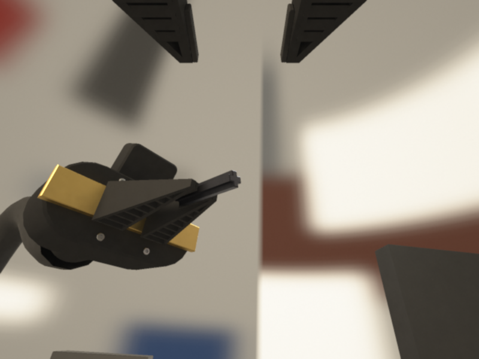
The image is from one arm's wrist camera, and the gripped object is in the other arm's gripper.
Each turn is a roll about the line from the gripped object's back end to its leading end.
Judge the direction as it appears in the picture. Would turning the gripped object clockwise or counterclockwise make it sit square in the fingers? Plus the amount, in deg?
19° clockwise
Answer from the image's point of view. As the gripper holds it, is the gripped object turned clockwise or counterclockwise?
counterclockwise
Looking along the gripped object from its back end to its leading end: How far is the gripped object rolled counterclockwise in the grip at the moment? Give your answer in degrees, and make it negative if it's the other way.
-19
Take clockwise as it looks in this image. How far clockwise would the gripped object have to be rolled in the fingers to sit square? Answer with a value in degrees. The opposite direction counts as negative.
19
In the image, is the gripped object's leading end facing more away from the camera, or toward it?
toward
